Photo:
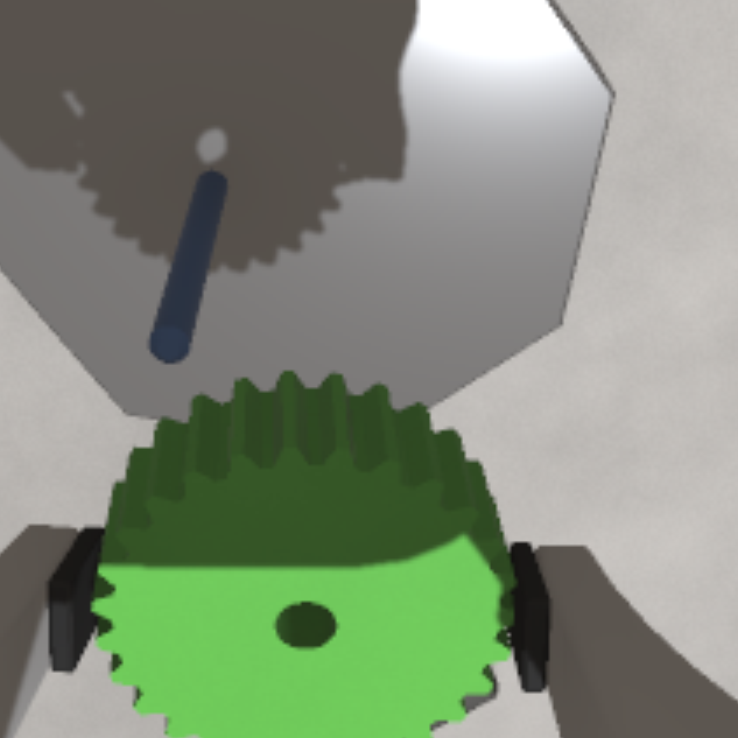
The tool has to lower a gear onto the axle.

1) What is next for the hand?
Tilt the gear's rear end 3° left, pivoting on its leading end. Shift the gear 20.0 mm left and 4.1 mm away from the camera. Then guide it straight on.
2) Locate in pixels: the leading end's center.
(302, 541)
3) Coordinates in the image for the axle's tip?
(168, 349)
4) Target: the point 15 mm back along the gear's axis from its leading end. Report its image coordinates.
(305, 624)
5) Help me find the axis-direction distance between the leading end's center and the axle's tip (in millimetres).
47.0 mm
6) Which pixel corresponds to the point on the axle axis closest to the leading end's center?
(119, 541)
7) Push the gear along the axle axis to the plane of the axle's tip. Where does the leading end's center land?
(313, 347)
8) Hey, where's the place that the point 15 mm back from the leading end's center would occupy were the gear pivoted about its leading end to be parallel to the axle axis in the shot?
(298, 624)
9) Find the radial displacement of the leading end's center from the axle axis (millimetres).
20.4 mm
